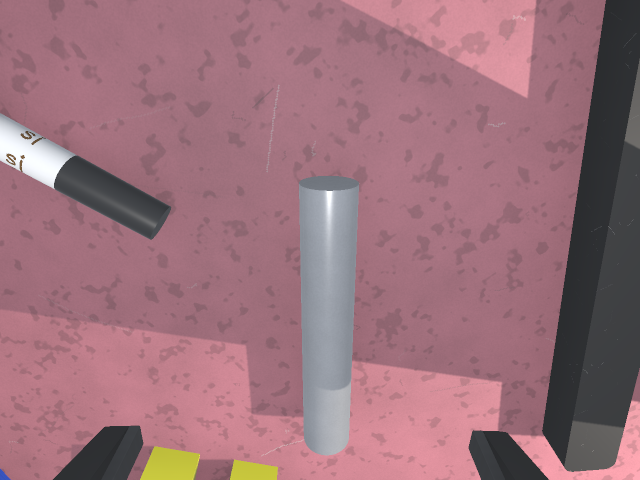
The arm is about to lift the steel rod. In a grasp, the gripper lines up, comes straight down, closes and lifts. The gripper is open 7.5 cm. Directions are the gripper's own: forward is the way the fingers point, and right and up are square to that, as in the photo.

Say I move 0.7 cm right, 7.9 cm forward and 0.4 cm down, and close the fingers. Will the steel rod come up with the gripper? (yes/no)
no

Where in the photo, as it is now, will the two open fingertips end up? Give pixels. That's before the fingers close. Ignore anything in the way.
(237, 282) and (416, 286)

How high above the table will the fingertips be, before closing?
1.9 cm

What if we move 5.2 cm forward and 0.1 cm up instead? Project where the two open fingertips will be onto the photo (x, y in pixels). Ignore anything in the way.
(202, 308) and (417, 312)

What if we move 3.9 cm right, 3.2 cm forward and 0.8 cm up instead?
(314, 324) and (564, 328)

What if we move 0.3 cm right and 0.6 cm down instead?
(161, 452) and (479, 456)

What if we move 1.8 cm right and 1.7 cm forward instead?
(234, 380) and (510, 385)
